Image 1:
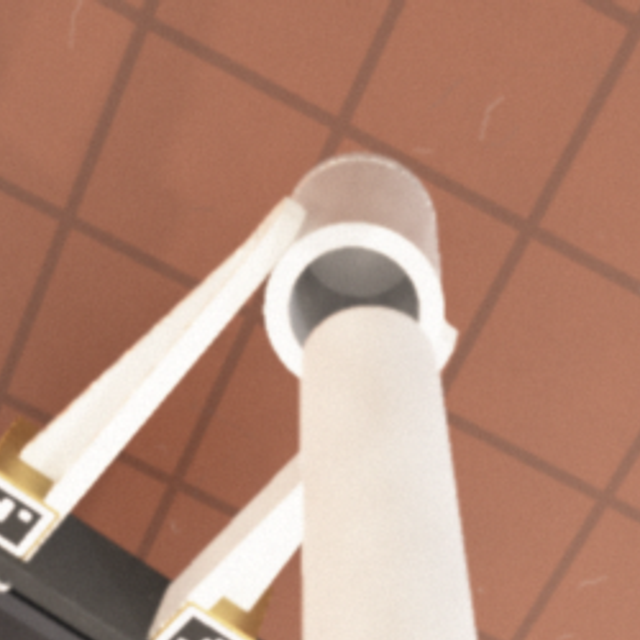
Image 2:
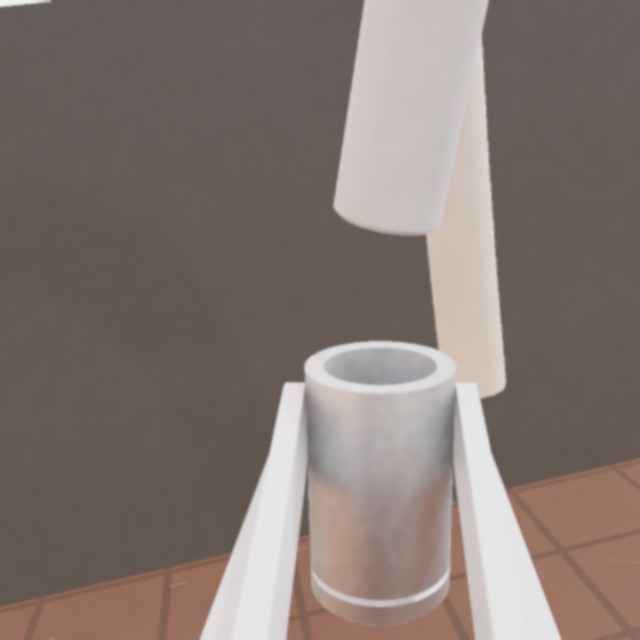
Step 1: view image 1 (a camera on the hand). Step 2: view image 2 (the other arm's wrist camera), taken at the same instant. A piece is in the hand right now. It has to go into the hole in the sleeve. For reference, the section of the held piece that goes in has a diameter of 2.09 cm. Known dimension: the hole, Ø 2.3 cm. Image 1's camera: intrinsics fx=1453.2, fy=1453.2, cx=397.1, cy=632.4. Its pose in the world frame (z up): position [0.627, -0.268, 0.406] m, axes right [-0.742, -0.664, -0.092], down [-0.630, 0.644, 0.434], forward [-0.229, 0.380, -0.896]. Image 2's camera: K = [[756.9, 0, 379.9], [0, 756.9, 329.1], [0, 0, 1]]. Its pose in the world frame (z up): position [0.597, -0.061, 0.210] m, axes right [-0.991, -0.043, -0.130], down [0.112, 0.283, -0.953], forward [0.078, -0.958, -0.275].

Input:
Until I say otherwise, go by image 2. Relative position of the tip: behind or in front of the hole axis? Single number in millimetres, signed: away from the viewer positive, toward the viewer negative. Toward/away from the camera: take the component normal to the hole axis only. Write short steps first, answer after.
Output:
Image 2: tip at (386, 219), hole at (380, 365)
Image 1: tip at (368, 363), hole at (354, 312)
Let g be the gap along the axis, d the offset away from image 2's camera, and s the offset to the right in image 2
s ≈ 1.2 mm
In image 2 it looks 28.3 mm out along the axis: 0.94 g + 0.34 d = 28.3
In image 1 it looks 7.4 mm out along the axis: 0.32 g - 0.78 d + 0.53 s = 7.4
Solving: g = 28.9 mm, d = 3.2 mm
Answer: 3.2

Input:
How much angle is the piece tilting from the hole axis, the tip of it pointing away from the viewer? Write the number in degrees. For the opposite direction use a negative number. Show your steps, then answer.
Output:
If it were straight, the piece would be seen about 81° from end-on
It's seen about 75° from end-on
Its back end leans 81 - 75 = 6° toward the viewer, so its tip points away from the viewer
Answer: 6
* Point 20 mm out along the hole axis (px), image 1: (351, 353)
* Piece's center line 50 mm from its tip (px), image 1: (384, 577)
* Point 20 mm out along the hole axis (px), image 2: (380, 267)
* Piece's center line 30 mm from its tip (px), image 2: (415, 57)
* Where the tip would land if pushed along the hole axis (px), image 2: (386, 359)
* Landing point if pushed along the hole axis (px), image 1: (371, 302)
